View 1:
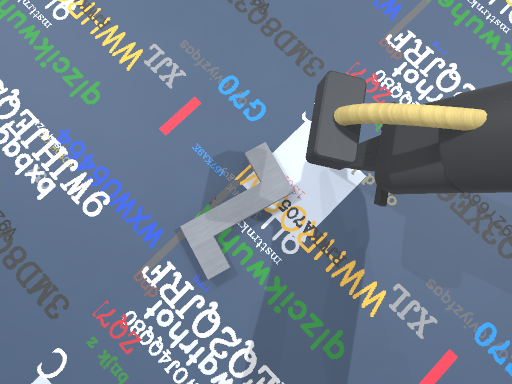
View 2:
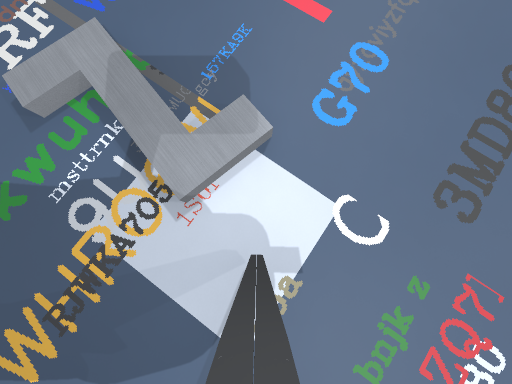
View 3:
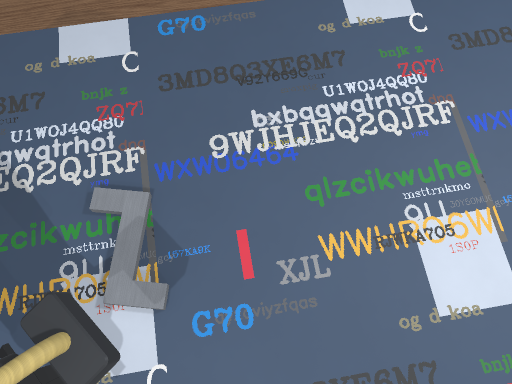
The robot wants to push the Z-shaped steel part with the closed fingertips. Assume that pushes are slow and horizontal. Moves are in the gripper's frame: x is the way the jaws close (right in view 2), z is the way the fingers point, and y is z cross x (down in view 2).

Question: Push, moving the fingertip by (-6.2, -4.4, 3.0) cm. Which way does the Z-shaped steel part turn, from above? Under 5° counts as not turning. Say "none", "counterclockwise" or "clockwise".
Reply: clockwise
